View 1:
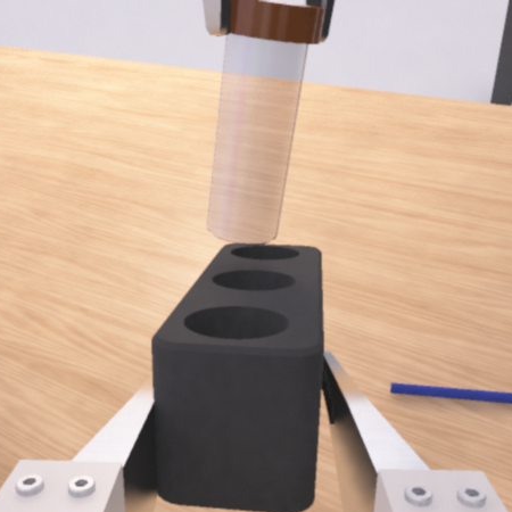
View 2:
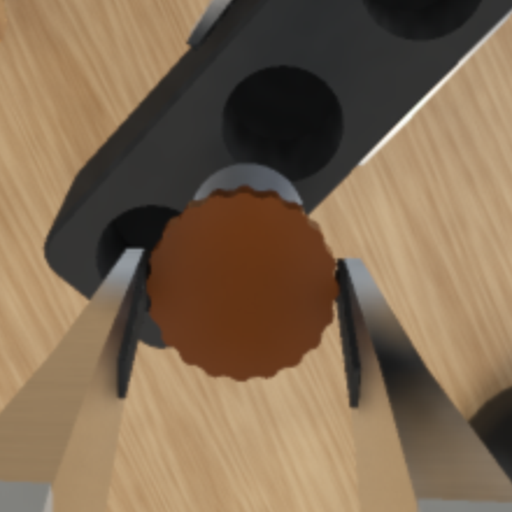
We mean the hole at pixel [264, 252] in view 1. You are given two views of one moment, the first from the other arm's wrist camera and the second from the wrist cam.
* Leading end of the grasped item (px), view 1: [241, 232]
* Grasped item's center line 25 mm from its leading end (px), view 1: [252, 153]
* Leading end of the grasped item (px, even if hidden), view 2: [247, 219]
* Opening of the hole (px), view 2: [154, 259]
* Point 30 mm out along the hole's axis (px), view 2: [138, 322]
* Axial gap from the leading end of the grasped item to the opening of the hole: 11.0 mm
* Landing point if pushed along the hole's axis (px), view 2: [248, 200]
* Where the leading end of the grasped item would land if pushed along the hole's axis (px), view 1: [241, 266]
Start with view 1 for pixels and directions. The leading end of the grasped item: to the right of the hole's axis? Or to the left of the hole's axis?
Left
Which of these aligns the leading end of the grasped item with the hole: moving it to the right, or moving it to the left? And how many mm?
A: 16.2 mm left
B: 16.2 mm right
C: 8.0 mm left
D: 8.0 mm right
D
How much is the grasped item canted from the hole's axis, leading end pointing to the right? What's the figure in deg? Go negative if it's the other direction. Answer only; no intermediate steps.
-7
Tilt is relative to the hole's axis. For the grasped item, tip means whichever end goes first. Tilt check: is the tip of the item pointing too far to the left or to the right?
left
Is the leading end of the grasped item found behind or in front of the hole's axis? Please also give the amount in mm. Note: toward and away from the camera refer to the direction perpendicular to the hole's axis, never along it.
22.9 mm in front
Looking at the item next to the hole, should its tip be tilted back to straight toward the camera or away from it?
Its tip should be tilted back toward the camera.
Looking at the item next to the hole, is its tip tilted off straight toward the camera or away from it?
Its tip is tilted off away from the camera.
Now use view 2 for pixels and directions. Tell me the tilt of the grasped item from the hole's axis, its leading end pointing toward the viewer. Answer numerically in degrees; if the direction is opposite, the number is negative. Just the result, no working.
-12
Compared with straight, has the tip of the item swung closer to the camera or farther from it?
farther
